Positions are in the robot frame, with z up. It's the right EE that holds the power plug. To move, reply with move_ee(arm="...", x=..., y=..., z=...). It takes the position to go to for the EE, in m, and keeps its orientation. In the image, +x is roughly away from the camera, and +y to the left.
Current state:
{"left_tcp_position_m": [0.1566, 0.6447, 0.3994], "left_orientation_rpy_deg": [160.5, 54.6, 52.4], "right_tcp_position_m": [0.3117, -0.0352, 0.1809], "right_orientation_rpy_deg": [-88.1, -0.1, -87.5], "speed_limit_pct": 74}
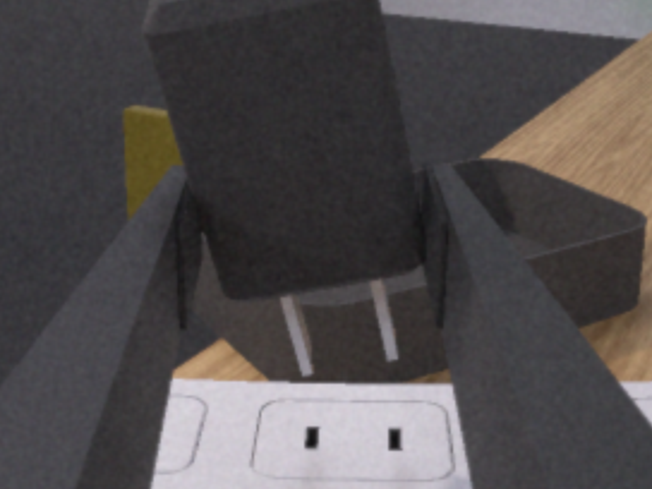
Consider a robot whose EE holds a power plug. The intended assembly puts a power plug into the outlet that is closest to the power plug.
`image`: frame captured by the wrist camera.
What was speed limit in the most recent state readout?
74%
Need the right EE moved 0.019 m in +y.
move_ee(arm="right", x=0.3117, y=-0.0162, z=0.1809)
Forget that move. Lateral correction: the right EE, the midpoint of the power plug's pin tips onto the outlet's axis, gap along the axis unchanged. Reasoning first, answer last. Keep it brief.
Now at [0.3117, -0.0352, 0.1809]
Move by [-0.0003, -0.0008, 0.0000]
x: 0.3117 - 0.0003 = 0.3114
y: -0.0352 - 0.0008 = -0.0360
z: 0.1809 + 0.0000 = 0.1809
So: move_ee(arm="right", x=0.3114, y=-0.0360, z=0.1809)
